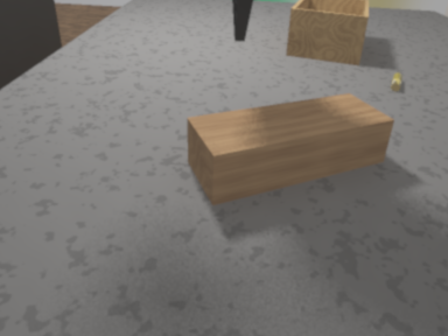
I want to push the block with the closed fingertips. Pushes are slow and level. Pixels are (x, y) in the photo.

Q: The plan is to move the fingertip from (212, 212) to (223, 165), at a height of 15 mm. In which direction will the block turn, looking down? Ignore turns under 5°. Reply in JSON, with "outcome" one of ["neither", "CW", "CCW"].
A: {"outcome": "CW"}
